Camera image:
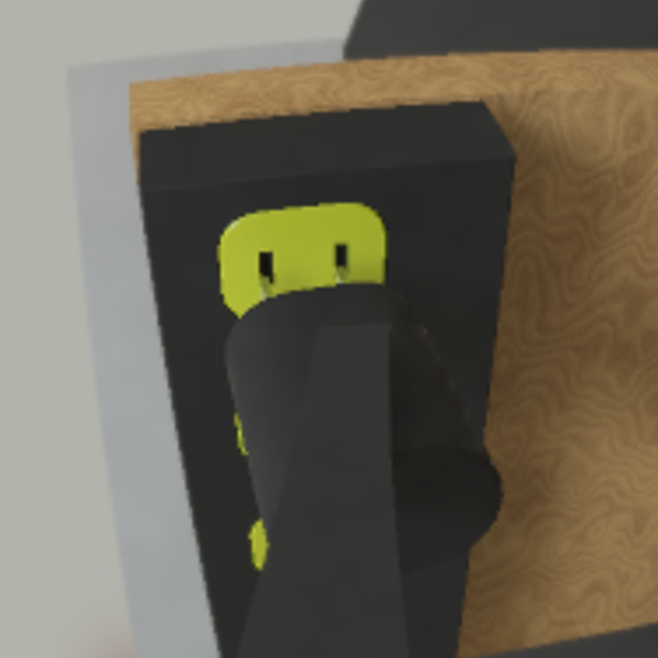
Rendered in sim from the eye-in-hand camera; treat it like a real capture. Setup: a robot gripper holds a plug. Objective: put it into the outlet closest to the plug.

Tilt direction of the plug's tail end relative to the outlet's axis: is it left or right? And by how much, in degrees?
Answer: Right, 3°

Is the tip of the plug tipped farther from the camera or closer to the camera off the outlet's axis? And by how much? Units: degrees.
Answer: Farther, 6°

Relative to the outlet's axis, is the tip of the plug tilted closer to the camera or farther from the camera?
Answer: Farther

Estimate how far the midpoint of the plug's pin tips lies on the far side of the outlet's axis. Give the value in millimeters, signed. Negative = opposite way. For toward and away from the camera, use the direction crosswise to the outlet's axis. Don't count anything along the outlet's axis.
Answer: 3

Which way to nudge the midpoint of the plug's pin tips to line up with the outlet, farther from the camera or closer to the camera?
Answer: Closer

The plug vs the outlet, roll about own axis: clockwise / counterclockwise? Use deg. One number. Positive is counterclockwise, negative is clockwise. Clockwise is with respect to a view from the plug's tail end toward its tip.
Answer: 1

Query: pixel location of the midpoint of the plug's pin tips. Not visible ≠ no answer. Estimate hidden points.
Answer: x=302, y=286

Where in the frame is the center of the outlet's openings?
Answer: x=304, y=265

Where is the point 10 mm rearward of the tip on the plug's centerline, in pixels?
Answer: x=313, y=317

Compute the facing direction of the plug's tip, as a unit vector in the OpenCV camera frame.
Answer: [-0.27, -0.62, 0.74]

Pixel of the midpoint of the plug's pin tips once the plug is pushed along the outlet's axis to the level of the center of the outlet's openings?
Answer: x=300, y=279

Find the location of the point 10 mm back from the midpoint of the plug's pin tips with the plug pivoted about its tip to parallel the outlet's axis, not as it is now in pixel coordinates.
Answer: x=311, y=323
